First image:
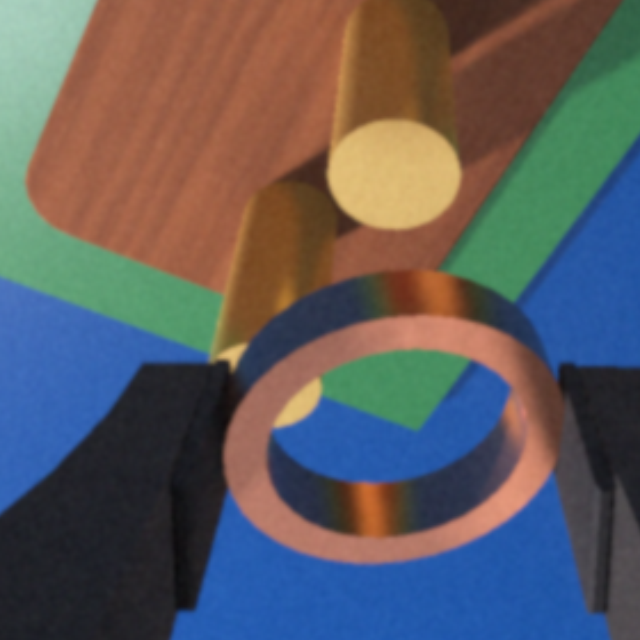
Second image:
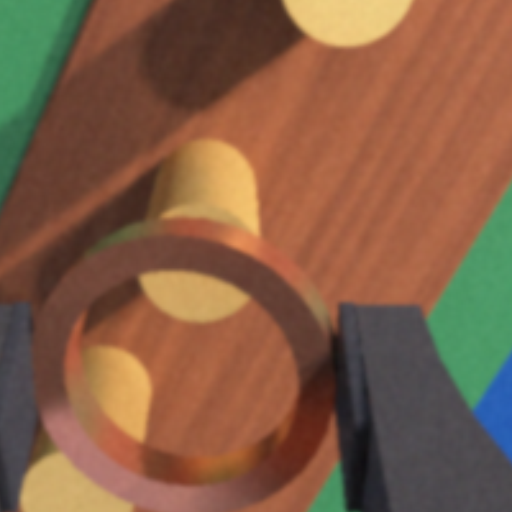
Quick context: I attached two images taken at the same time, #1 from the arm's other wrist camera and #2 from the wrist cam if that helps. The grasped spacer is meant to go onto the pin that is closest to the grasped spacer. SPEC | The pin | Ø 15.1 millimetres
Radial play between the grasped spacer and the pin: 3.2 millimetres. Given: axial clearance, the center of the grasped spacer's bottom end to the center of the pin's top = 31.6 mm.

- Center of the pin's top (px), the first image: [394, 176]
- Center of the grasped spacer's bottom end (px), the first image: [390, 396]
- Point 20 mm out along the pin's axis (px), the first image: [392, 294]
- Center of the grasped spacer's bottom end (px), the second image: [190, 358]
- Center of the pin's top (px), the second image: [199, 264]
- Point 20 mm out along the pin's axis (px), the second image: [194, 324]
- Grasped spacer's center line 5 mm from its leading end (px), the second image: [181, 380]
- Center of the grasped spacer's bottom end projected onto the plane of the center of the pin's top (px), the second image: [199, 254]
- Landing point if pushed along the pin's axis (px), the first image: [394, 184]
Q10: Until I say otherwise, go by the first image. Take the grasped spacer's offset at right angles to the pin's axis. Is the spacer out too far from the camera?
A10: Yes
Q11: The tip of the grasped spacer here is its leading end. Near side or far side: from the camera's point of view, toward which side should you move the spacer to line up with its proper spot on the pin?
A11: Near side
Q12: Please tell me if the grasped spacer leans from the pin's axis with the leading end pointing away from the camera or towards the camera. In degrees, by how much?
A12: Away, 1°
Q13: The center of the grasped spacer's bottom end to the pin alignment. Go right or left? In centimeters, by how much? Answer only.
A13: 0.00 cm
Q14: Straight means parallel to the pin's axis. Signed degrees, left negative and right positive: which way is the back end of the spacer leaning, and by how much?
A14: +8°
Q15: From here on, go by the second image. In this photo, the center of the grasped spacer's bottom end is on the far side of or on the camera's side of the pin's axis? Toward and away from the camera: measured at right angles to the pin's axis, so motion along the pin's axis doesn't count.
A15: Camera's side
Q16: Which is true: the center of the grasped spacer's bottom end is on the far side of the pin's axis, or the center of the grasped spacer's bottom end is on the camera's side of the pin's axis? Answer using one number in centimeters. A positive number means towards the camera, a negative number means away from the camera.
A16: 0.12
